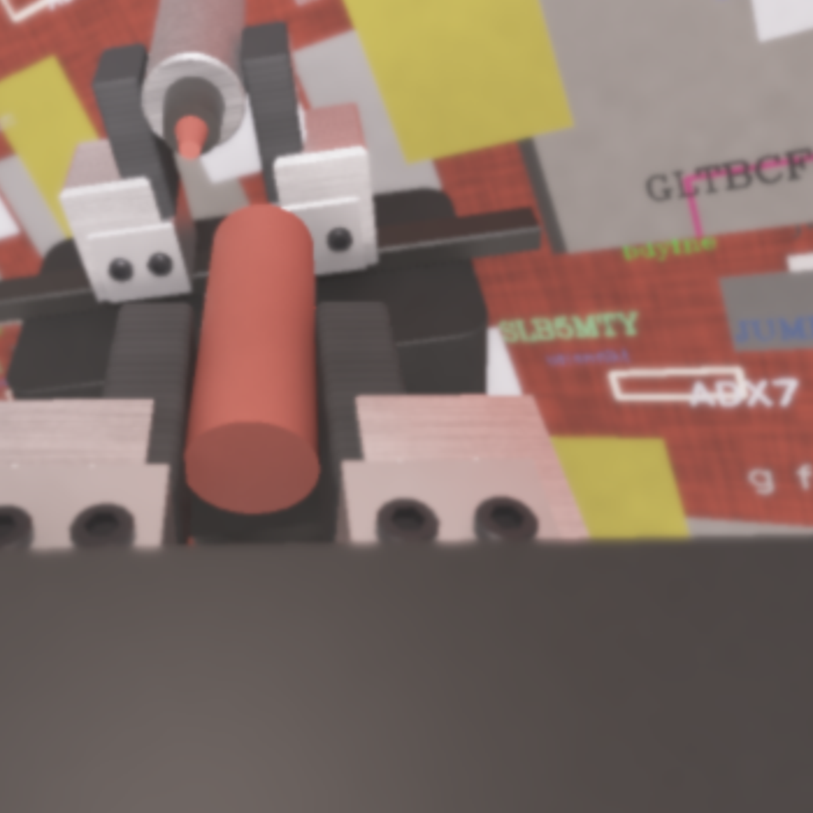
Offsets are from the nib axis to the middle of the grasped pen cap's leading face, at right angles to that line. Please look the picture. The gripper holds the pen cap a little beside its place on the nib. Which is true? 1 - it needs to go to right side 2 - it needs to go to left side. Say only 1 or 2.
2
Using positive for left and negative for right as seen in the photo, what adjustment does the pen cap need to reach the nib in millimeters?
+11.4 mm
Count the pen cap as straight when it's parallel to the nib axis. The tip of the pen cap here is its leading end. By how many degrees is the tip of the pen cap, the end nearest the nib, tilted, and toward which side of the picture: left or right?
3° to the right
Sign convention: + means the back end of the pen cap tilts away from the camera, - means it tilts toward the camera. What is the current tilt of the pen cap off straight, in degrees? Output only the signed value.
-3
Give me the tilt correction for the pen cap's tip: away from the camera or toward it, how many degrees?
Toward the camera, 3°
